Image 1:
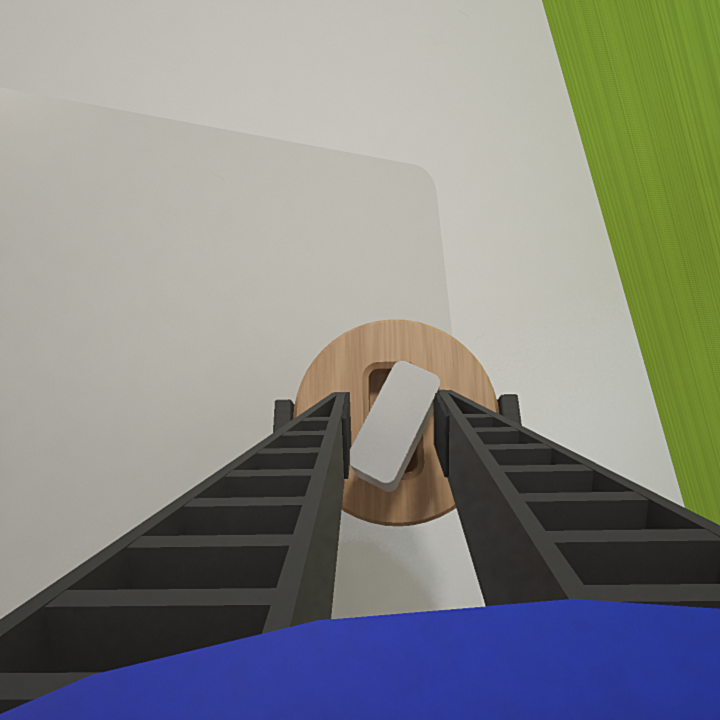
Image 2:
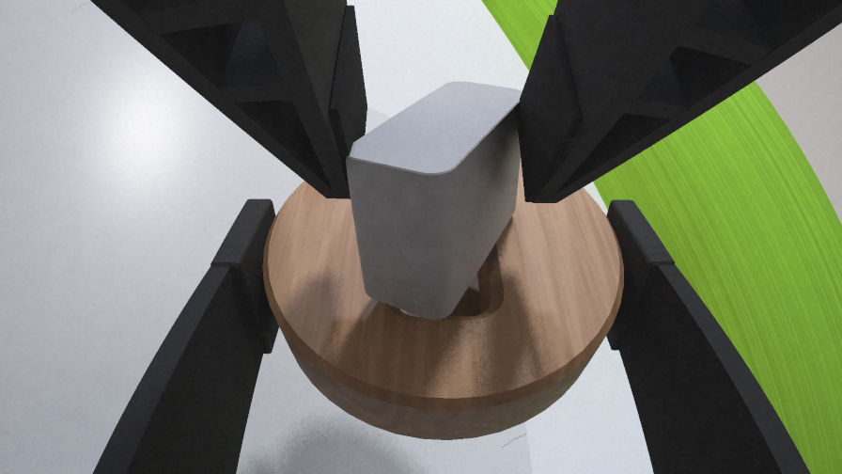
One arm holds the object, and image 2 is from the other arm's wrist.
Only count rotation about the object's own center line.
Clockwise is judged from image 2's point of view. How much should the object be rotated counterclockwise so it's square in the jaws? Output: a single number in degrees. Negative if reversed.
28

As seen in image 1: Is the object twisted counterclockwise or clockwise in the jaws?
Clockwise

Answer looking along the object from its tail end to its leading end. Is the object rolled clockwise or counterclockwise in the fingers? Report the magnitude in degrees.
28 deg clockwise

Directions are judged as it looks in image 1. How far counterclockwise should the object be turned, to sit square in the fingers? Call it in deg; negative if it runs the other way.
28
